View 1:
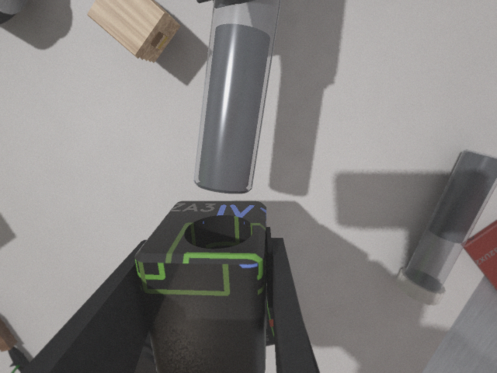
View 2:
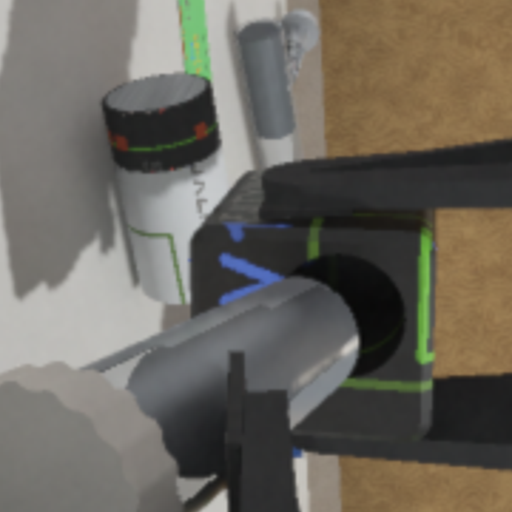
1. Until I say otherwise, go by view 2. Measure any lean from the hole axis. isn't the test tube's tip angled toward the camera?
no

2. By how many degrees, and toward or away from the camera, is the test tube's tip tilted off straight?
7 degrees, away from the camera.

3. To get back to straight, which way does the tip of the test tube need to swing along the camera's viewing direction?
Toward the camera

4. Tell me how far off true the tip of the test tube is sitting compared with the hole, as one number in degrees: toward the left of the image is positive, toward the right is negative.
-12°

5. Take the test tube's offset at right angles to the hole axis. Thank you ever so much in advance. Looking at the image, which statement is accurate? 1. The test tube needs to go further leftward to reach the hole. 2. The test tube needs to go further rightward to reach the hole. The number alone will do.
2

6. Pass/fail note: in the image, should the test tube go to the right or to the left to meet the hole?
To the right
